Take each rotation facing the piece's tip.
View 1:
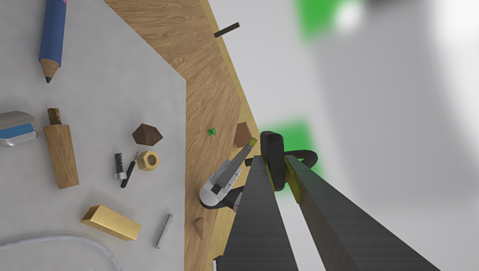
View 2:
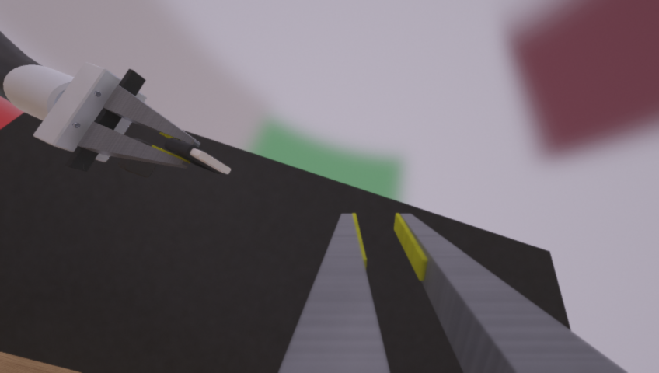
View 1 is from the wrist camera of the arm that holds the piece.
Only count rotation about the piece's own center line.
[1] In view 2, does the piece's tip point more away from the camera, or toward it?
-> Toward
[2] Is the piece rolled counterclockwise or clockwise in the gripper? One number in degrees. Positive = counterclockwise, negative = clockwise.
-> -3
